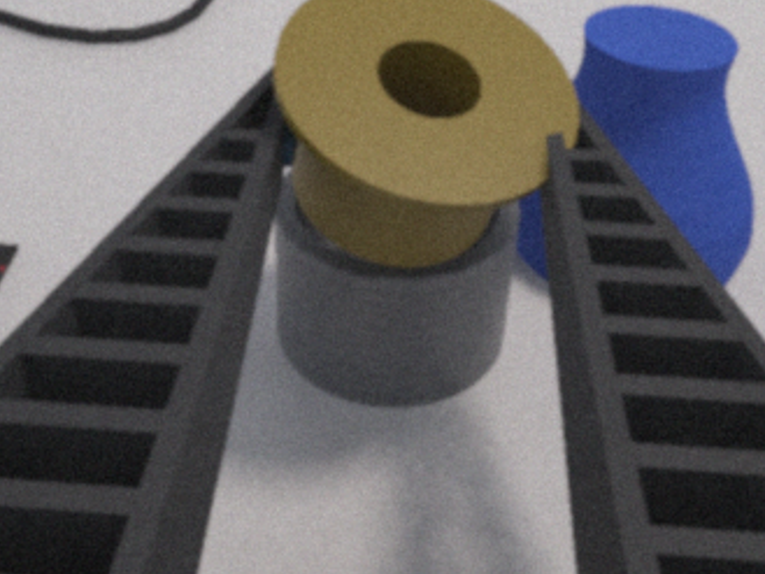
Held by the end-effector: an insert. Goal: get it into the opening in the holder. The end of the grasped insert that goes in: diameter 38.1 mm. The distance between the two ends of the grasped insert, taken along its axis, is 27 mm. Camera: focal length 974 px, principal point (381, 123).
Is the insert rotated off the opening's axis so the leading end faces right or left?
left
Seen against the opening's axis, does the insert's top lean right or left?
right
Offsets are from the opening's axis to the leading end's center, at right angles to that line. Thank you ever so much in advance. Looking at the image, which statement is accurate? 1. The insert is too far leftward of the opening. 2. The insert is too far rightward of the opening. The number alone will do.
1
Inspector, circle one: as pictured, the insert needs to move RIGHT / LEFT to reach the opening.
Right
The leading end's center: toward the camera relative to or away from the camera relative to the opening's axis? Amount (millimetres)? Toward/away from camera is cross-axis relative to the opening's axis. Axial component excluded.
toward, 6.2 mm
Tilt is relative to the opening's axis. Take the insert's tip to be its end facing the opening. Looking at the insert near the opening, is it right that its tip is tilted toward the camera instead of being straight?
No
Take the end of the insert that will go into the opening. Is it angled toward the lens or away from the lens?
Away from the lens
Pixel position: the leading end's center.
(393, 179)
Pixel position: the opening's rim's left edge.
(294, 194)
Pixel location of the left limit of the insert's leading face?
(292, 162)
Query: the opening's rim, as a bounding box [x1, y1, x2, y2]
[293, 145, 499, 265]
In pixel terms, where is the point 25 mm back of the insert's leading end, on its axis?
(426, 87)
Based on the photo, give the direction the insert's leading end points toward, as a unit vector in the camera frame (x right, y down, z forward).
[-0.21, 0.65, 0.73]
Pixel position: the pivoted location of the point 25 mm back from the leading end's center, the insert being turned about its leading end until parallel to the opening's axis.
(399, 59)
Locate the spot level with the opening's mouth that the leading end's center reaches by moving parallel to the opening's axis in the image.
(391, 218)
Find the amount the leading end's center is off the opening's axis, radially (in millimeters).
6.3 mm
